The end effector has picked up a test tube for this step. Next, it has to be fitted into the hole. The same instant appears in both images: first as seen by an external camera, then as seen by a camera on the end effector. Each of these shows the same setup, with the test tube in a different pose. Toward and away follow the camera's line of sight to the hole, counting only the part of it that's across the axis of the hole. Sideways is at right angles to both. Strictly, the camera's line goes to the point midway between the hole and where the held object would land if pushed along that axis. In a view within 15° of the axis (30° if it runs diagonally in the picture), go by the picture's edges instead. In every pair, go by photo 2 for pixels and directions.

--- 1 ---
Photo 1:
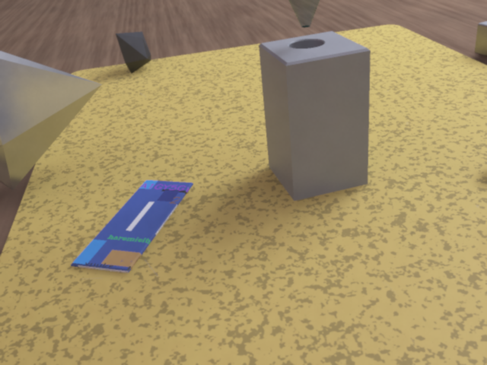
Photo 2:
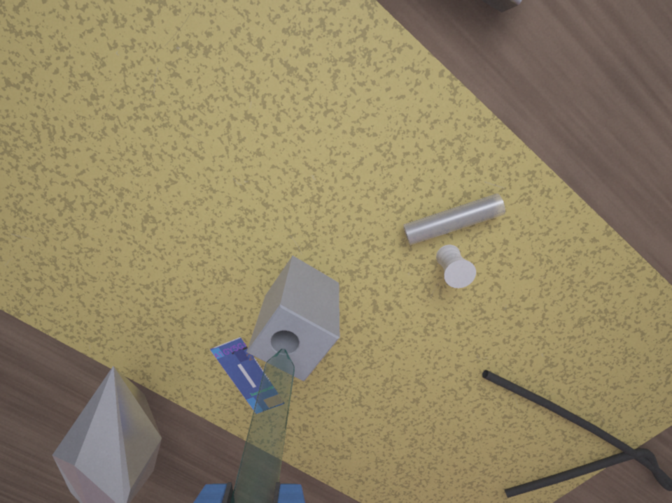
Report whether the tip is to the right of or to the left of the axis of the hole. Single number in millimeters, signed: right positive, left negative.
0
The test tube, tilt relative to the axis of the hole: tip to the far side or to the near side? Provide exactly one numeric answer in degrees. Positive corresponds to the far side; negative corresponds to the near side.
0
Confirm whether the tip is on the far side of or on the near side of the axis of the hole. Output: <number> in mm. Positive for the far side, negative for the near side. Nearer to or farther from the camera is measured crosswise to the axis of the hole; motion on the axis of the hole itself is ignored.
0
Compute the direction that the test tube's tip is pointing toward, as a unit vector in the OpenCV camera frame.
[0.00, -0.40, 0.92]

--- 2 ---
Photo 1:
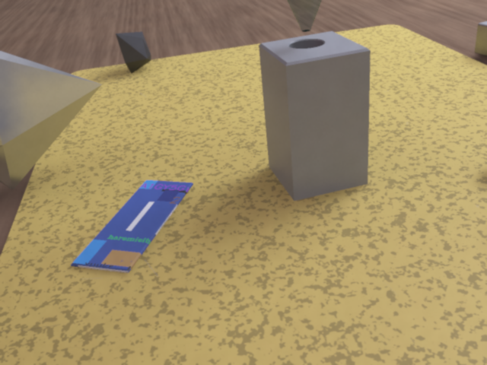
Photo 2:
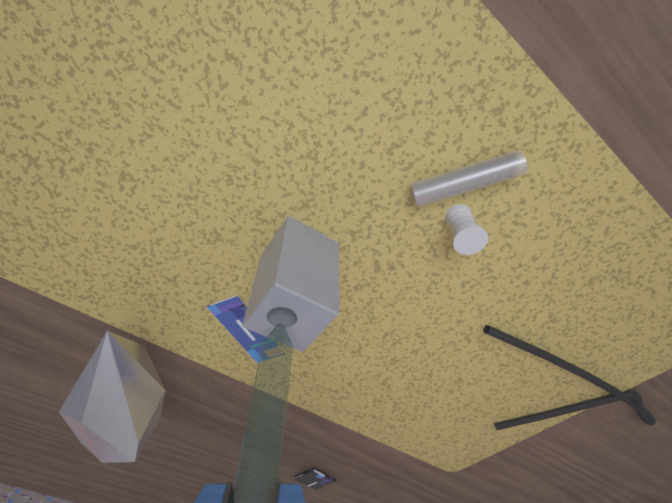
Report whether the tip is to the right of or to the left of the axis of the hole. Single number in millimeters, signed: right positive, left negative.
0
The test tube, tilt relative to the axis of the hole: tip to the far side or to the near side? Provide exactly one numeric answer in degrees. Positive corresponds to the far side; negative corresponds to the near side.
0
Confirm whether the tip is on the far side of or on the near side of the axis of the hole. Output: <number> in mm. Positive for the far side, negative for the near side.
0
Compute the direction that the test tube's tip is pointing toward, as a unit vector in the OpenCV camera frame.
[0.00, -0.59, 0.81]

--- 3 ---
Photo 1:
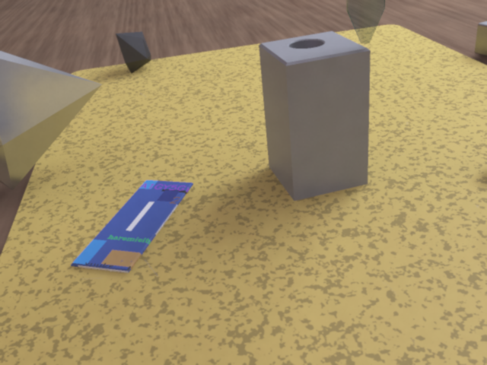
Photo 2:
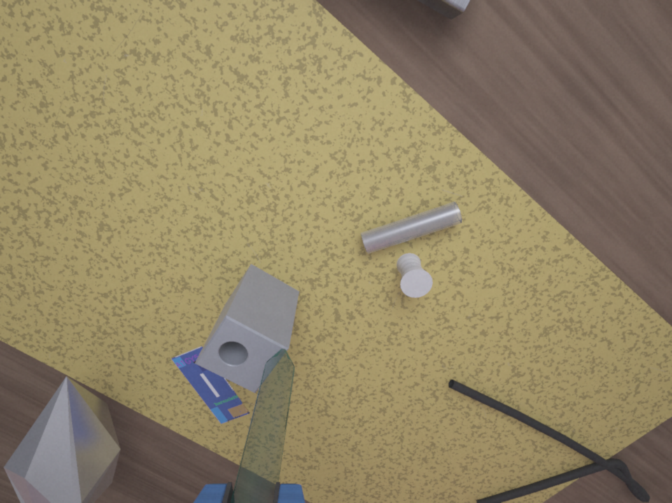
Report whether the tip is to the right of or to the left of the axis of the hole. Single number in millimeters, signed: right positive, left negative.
22
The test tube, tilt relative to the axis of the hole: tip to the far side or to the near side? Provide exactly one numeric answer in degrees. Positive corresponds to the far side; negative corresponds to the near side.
0
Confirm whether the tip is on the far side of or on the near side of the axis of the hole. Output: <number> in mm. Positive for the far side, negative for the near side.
-10
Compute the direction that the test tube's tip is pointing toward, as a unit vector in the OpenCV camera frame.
[0.00, -0.40, 0.92]

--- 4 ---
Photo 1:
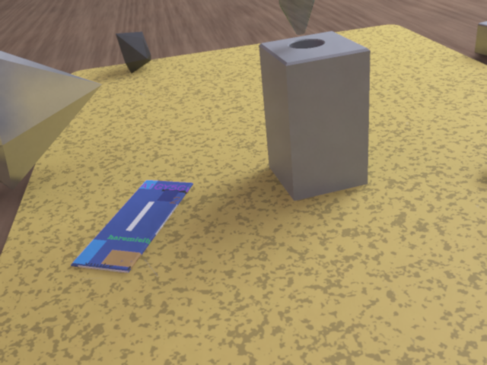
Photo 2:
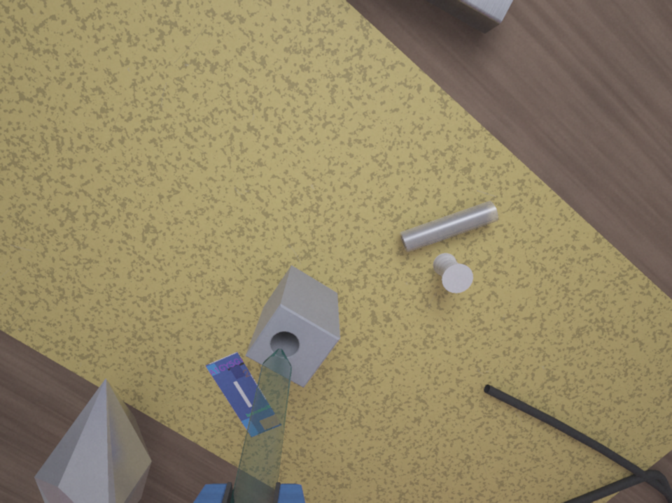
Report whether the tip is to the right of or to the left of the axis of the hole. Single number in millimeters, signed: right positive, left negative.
-2
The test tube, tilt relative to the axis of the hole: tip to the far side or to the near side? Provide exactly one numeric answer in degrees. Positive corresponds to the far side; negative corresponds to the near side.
-7
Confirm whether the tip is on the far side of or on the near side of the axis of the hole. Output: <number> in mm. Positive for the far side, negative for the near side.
1
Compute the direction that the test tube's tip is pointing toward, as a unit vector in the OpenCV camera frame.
[-0.02, -0.40, 0.92]

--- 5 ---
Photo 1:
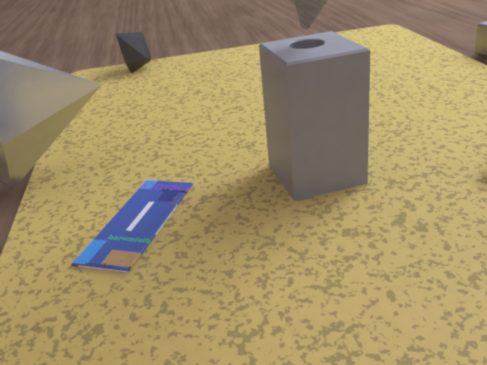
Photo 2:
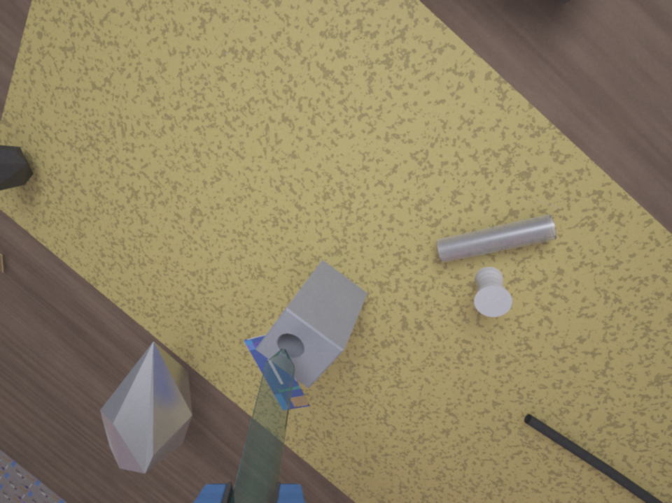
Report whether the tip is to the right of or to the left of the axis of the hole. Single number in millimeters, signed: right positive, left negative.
-2
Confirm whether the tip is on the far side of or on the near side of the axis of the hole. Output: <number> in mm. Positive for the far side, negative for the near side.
0
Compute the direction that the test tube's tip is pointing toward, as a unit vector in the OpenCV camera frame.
[0.00, -0.40, 0.92]

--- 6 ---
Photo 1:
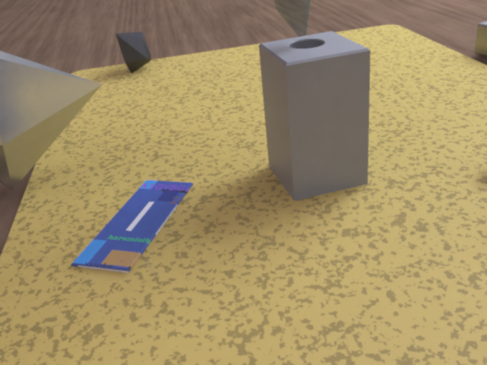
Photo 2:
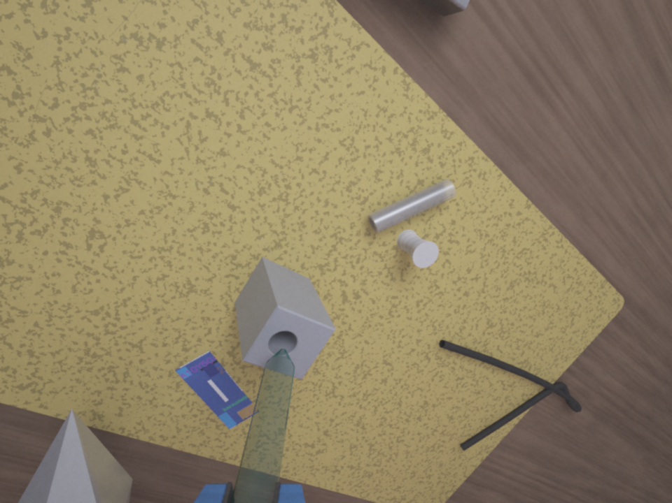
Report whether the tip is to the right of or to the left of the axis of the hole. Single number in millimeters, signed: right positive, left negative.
-1
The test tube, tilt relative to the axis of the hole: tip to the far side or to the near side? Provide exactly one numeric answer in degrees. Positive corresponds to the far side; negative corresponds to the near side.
3
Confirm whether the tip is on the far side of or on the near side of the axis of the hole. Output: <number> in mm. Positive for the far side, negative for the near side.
2
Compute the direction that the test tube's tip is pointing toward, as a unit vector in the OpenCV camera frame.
[0.00, -0.40, 0.92]
